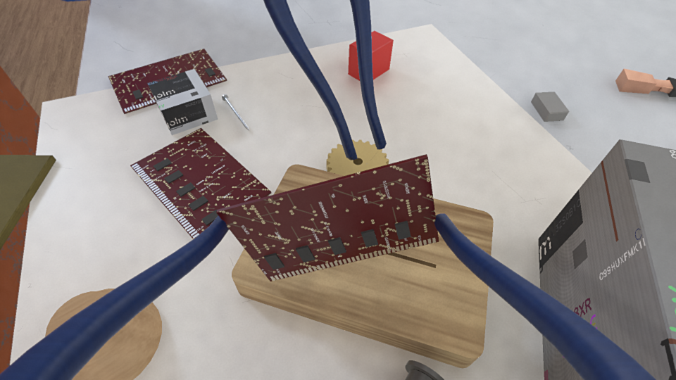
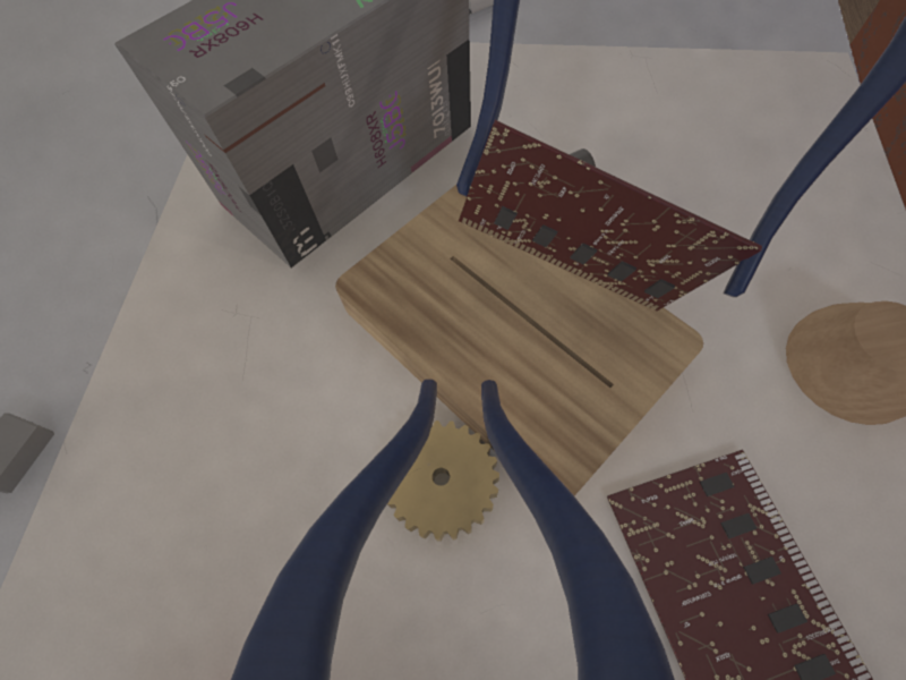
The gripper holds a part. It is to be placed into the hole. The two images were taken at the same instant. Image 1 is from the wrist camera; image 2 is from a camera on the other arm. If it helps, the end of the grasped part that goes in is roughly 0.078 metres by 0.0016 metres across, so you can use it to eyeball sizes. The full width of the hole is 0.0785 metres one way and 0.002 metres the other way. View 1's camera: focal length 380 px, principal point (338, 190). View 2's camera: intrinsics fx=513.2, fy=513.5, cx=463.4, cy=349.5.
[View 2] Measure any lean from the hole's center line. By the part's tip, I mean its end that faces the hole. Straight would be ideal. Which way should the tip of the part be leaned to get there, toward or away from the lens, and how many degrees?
Toward the lens, 8°
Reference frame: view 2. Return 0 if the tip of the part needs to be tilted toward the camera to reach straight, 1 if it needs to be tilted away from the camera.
0
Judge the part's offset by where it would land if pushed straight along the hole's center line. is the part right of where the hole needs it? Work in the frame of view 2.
yes
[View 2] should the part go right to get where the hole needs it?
no
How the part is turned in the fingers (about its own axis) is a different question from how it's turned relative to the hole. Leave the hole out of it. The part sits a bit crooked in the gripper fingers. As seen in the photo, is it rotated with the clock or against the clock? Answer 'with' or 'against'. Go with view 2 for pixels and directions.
against
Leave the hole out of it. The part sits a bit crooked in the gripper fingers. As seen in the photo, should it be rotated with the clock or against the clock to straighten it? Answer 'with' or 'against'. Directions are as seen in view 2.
with
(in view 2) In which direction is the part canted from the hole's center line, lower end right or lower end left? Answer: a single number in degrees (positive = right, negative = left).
-15
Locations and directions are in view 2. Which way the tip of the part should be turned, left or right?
It should be turned to the right.
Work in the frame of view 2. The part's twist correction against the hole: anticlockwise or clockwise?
The twist correction is clockwise.
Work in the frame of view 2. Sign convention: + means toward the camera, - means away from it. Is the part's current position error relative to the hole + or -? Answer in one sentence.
The error is -.
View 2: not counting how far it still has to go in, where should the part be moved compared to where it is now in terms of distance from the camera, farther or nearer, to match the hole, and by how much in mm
nearer, 15 mm
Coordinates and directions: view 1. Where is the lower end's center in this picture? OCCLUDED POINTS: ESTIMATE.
(352, 261)
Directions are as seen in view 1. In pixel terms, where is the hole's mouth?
(358, 244)
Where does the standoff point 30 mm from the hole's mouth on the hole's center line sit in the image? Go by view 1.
(362, 209)
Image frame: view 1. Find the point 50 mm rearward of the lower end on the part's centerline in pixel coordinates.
(319, 186)
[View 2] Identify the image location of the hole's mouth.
(526, 317)
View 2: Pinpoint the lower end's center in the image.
(559, 265)
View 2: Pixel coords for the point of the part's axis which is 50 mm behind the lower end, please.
(629, 188)
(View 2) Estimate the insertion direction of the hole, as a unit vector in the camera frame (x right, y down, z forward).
[0.03, 0.43, 0.90]
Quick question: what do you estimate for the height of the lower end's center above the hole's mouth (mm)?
14 mm
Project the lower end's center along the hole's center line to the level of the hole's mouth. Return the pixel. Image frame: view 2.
(554, 286)
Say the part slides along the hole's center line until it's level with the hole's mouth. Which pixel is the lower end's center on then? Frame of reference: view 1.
(350, 274)
